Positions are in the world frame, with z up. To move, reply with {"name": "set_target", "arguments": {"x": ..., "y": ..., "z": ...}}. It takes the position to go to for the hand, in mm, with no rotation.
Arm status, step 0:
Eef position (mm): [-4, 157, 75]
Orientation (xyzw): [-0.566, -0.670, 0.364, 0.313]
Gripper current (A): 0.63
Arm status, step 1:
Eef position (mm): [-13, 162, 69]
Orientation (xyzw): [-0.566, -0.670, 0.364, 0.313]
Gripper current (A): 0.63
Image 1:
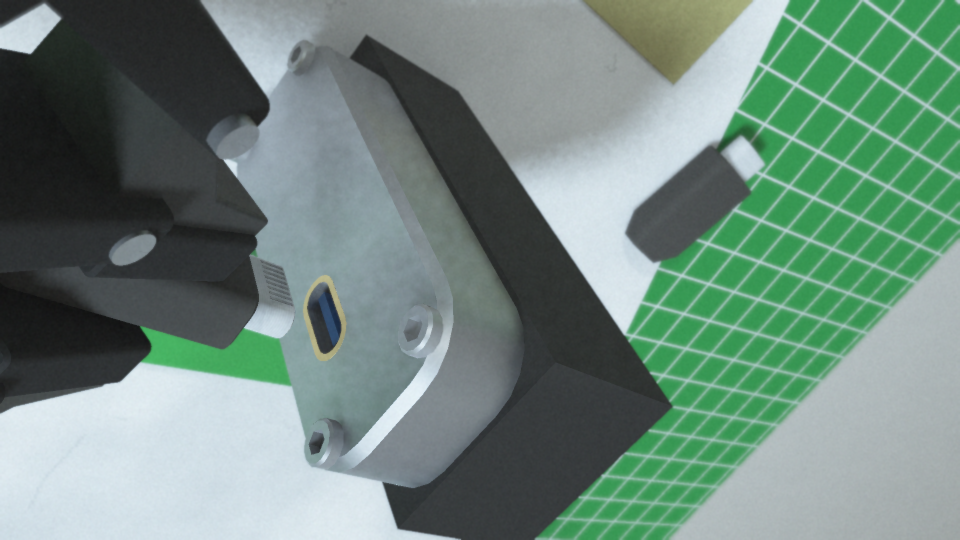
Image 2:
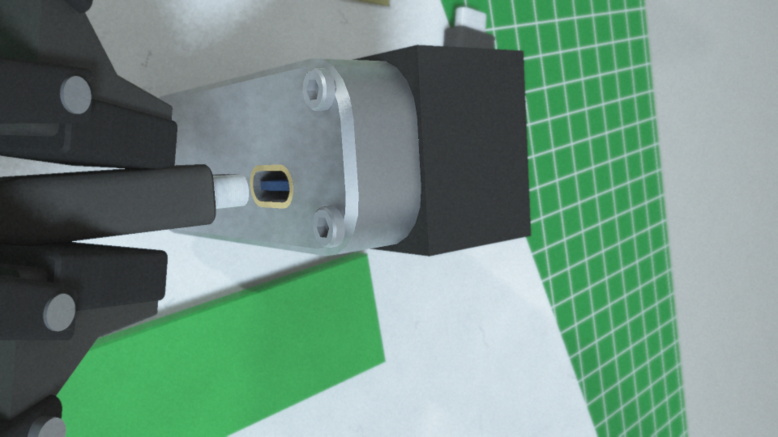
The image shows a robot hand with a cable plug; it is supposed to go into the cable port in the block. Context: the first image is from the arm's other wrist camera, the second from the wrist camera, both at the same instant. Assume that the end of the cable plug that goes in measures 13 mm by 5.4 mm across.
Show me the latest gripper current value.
0.63 A
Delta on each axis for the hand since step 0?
[-9, 5, -6]
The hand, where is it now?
[-13, 162, 69]
